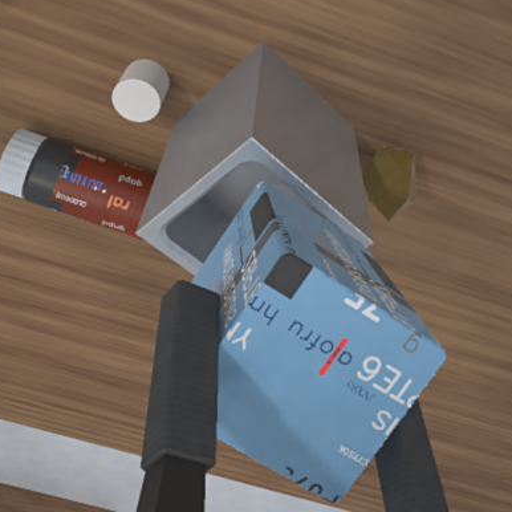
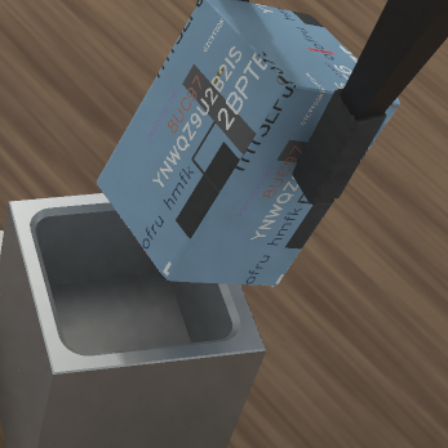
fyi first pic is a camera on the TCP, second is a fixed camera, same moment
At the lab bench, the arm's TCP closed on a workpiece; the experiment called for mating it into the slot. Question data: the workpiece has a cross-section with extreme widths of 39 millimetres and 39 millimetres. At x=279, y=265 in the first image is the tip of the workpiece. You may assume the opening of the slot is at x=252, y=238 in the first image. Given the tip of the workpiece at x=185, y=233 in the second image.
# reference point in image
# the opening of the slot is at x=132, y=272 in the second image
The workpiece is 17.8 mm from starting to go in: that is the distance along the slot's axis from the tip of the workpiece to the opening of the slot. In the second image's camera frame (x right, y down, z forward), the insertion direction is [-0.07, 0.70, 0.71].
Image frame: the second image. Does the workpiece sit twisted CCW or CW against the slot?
It sits twisted 11° CCW.
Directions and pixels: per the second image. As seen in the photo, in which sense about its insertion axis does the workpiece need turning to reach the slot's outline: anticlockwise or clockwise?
clockwise
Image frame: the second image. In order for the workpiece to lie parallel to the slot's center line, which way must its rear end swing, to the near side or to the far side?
Near side
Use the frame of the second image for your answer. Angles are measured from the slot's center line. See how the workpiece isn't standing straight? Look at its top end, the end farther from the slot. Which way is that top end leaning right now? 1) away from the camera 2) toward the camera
1
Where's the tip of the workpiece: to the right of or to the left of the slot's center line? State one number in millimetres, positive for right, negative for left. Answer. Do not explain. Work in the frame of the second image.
10
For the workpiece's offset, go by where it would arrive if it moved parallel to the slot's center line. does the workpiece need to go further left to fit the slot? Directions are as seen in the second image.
yes
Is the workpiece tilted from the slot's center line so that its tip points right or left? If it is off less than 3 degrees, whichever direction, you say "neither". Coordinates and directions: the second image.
Left
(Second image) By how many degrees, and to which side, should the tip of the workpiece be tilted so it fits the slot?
13° to the right
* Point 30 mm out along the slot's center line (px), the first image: x=246, y=310
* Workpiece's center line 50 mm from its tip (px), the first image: x=304, y=356
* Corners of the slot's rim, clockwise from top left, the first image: x=158, y=234, x=251, y=159, x=350, y=242, x=253, y=304
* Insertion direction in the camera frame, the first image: [0.07, -0.52, 0.85]
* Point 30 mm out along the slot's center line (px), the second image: x=151, y=200
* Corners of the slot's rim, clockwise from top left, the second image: x=32, y=214, x=189, y=199, x=239, y=334, x=69, y=352
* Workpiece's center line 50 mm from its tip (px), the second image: x=281, y=79
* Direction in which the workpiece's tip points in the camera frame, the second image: [-0.40, 0.81, 0.44]
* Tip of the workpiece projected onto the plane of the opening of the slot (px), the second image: x=173, y=274
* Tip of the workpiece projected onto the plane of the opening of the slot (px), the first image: x=280, y=225
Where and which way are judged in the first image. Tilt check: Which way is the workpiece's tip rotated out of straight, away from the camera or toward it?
The tip is rotated 24° away from the camera.
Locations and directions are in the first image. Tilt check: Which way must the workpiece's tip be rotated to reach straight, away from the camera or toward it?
The tip must be rotated 24° toward the camera.
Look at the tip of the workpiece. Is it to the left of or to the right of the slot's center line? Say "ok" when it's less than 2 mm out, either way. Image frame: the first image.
Right
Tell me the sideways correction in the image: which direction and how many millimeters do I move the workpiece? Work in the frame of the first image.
Left, 9 mm
